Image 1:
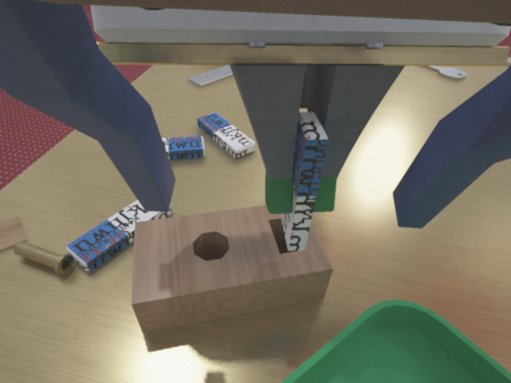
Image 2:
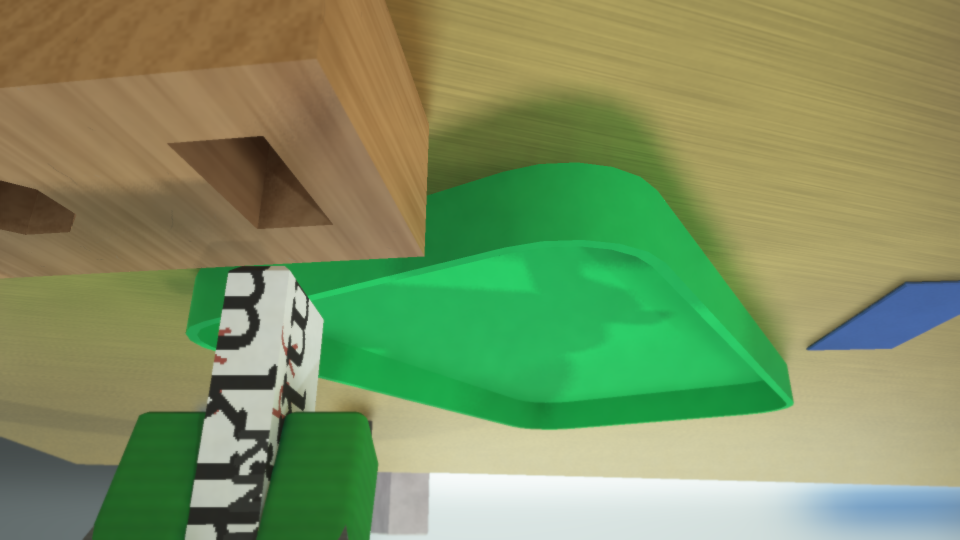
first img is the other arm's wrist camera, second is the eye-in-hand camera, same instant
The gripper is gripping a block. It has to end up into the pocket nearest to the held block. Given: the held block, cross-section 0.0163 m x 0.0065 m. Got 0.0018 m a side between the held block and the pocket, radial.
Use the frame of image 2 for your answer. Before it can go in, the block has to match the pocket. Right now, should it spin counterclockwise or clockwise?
counterclockwise

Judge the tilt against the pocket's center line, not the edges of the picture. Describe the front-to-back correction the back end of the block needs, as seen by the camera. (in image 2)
Leaning away from the camera

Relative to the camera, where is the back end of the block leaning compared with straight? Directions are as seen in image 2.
Toward the camera

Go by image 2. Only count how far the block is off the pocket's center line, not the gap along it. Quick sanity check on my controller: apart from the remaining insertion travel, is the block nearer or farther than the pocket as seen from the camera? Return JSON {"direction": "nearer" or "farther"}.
{"direction": "farther"}

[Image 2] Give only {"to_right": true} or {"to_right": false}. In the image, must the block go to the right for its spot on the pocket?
{"to_right": false}

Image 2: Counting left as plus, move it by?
4 mm
